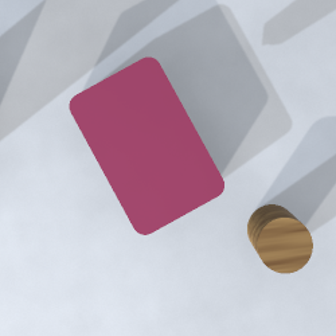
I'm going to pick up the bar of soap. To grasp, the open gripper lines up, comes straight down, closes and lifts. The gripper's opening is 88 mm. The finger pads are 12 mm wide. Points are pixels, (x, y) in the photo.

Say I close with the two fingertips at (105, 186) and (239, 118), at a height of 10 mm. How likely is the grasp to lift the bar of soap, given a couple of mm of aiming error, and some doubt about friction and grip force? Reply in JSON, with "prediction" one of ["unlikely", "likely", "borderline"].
{"prediction": "likely"}
